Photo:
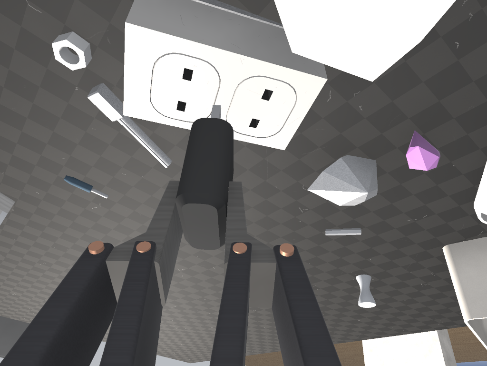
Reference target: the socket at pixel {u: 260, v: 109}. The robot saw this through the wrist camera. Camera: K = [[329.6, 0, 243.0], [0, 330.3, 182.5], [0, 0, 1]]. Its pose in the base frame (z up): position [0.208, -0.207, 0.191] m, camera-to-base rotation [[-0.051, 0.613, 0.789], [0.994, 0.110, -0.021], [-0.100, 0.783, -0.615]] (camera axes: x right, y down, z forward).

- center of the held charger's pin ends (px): [217, 125]
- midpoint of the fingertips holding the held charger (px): [206, 201]
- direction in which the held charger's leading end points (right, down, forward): [0.05, -0.79, 0.61]
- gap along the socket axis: 15.0 mm
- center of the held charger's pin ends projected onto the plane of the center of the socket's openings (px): [219, 106]
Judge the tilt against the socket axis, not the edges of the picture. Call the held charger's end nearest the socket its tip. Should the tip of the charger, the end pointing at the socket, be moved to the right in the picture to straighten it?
No
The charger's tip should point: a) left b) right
a
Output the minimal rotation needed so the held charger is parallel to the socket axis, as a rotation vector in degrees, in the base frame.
[-3, 1, 0]
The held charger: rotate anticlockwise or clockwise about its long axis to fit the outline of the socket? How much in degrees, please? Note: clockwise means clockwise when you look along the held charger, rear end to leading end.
clockwise, 16 degrees
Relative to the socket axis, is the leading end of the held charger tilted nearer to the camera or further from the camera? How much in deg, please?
further, 1 degree
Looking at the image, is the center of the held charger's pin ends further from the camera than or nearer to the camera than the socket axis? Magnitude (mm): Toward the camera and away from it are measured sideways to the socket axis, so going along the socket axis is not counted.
nearer, 1.8 mm
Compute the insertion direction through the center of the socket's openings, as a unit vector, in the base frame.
[-0.02, -0.10, -0.99]
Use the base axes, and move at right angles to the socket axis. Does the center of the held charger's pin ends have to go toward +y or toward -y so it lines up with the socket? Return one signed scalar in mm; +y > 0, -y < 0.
23.5
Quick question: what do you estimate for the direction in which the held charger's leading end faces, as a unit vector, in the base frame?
[-0.01, -0.05, -1.00]
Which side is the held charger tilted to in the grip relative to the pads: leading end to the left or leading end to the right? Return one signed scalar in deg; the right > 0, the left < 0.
3
